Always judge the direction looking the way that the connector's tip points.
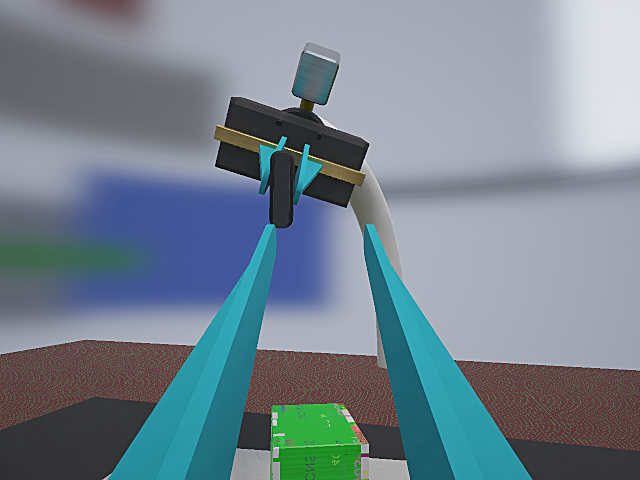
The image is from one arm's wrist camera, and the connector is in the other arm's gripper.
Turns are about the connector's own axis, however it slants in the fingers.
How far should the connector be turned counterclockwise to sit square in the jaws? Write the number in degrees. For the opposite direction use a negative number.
16
